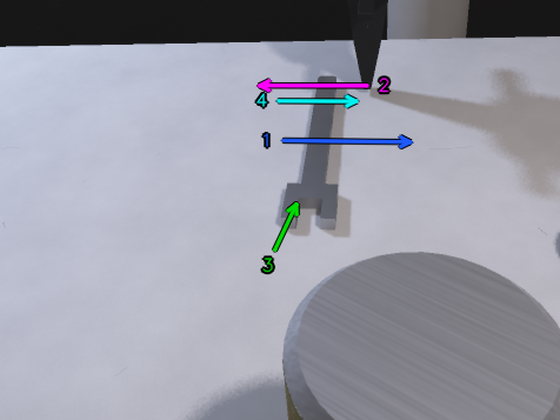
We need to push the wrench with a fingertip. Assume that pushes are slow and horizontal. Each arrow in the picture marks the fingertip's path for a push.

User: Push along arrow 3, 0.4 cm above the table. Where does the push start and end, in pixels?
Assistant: From (274, 249) to (296, 204)

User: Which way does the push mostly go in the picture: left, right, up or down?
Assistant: up

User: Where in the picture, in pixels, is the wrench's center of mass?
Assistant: (318, 148)

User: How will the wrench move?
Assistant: It slides along with almost no turn.
